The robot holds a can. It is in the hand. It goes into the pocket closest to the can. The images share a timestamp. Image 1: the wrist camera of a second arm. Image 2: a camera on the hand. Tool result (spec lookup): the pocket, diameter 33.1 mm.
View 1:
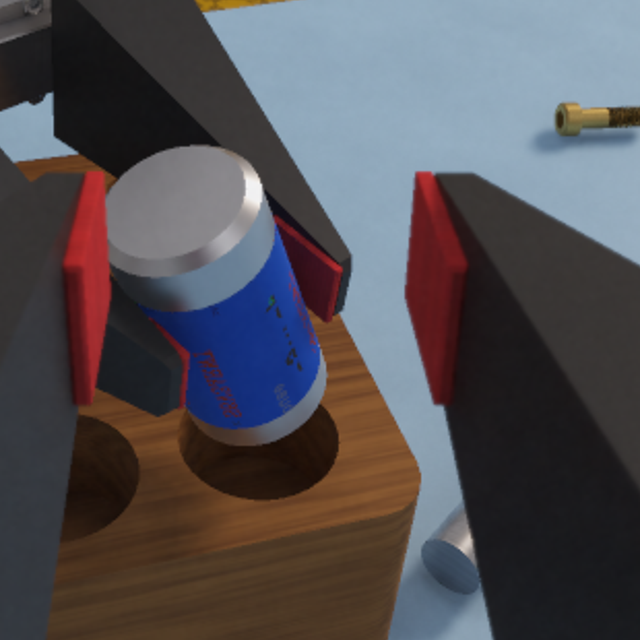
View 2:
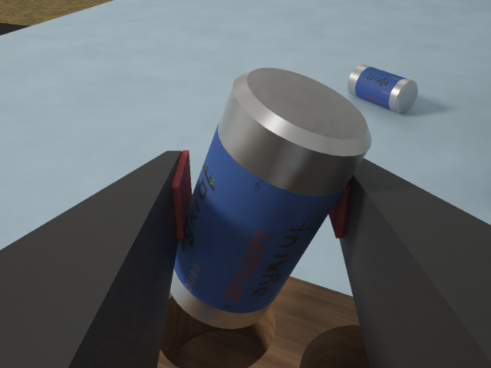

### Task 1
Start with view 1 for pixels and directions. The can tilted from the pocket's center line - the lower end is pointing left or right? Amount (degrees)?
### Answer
16 degrees right
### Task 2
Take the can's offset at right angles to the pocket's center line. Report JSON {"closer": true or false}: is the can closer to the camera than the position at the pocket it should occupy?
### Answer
{"closer": true}
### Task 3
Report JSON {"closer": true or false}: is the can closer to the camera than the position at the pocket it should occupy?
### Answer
{"closer": true}
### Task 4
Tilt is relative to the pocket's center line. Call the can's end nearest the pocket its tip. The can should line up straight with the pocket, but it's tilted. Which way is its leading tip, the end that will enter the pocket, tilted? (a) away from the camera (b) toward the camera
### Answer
a
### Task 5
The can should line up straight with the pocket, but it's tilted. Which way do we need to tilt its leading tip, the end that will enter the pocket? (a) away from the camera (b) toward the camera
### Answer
b
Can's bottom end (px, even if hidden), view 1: x=258, y=388
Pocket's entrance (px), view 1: x=258, y=436
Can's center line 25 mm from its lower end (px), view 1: x=223, y=312
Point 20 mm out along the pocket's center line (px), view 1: x=263, y=366
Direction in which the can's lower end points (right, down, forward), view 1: [0.27, 0.63, 0.73]
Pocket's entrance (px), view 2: x=216, y=321
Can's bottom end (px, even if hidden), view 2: x=218, y=284
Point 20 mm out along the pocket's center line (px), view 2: x=213, y=269
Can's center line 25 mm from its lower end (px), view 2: x=251, y=216
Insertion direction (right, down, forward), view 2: [0.00, 0.84, 0.55]
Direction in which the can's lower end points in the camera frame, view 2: [-0.34, 0.75, 0.57]
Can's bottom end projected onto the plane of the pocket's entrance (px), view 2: x=220, y=321
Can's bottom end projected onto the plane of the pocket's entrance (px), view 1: x=254, y=438
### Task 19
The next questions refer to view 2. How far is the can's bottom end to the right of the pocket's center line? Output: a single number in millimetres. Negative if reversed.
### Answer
+1.1
